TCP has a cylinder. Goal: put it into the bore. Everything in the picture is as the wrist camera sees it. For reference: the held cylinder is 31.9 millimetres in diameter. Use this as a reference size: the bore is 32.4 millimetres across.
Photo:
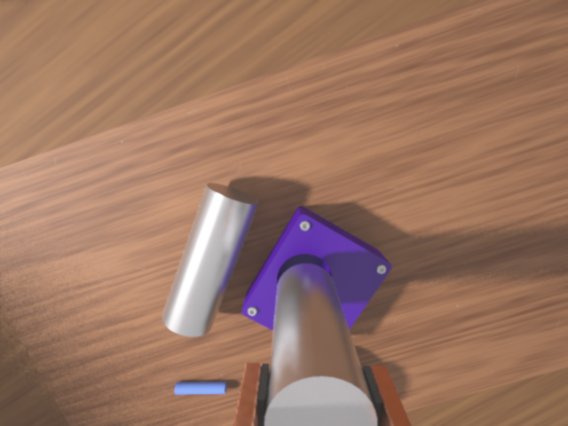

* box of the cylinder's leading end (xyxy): [276, 263, 335, 317]
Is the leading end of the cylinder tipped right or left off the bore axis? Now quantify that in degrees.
right, 1°
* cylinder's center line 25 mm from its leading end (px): (308, 314)
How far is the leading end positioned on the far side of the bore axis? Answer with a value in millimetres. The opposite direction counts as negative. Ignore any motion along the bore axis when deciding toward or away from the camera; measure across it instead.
0
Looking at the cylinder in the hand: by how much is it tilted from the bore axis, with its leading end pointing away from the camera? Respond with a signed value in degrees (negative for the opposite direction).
1
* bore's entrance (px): (304, 279)
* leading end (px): (306, 291)
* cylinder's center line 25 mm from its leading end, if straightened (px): (309, 315)
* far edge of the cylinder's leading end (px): (310, 317)
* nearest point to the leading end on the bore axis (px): (306, 291)
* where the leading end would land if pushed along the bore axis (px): (304, 280)
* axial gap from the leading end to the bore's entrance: 14 mm
